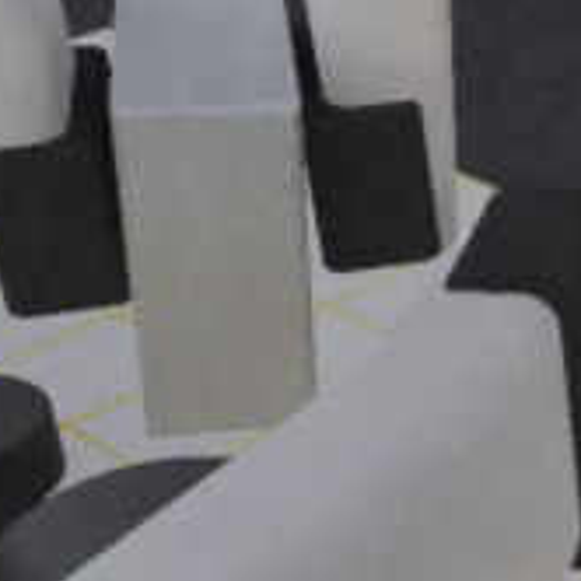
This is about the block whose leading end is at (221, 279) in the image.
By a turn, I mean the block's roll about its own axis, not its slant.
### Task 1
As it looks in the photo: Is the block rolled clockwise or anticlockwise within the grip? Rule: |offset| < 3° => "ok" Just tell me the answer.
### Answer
Clockwise

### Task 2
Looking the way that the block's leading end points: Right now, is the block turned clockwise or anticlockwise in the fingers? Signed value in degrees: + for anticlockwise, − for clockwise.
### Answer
6

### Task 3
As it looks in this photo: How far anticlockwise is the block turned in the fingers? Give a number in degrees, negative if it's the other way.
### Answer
-6
